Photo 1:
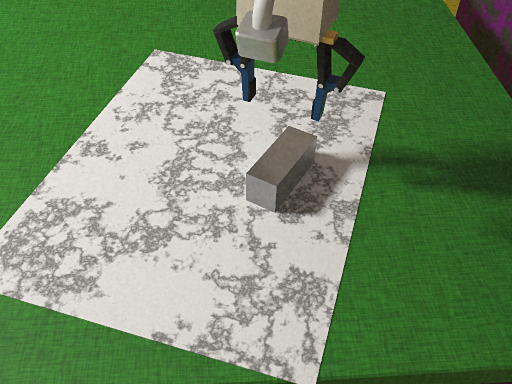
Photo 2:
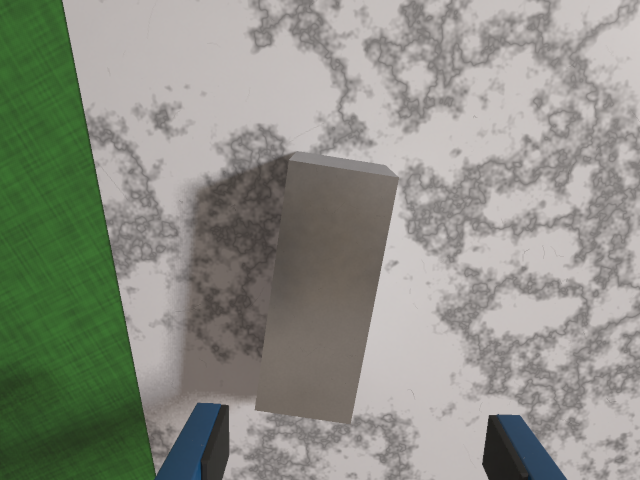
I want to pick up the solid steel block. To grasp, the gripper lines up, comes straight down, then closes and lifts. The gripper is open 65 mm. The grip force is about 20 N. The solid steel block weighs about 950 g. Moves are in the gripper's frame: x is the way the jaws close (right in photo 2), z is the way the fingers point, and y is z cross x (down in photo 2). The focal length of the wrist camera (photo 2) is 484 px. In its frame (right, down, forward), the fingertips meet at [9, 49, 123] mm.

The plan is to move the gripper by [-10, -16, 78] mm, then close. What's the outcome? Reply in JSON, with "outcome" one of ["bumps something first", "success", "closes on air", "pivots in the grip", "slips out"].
{"outcome": "success"}
